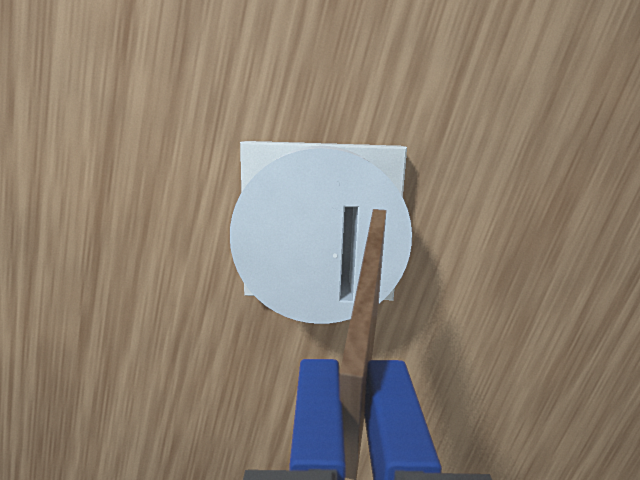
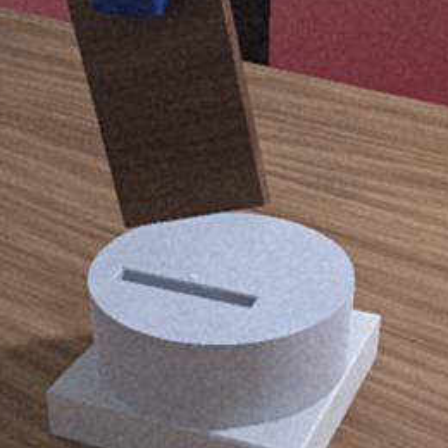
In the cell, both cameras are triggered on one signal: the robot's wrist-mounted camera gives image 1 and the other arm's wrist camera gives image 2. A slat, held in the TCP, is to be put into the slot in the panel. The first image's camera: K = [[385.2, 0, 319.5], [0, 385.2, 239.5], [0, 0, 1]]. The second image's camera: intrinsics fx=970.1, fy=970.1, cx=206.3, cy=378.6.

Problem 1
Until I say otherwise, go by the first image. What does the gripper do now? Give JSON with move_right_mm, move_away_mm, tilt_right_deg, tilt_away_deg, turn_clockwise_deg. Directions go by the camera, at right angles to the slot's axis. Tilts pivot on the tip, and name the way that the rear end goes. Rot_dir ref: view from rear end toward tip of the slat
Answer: {"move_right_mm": -10.6, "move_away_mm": 5.5, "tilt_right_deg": 16, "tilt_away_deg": -14, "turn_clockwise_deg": 1}
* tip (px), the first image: [376, 259]
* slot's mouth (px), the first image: [348, 255]
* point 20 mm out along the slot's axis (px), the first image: [351, 271]
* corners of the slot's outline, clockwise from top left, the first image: [344, 207], [358, 207], [352, 301], [340, 301]
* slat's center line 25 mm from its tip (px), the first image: [369, 303]
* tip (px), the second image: [195, 216]
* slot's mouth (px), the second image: [184, 287]
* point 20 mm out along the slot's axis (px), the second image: [182, 228]
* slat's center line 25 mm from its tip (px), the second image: [175, 126]
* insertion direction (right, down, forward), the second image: [0.02, 0.81, 0.58]
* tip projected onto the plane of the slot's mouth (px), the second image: [198, 305]
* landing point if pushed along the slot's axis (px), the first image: [367, 238]
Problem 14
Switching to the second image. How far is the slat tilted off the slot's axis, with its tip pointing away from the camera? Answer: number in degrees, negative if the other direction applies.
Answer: -18.4
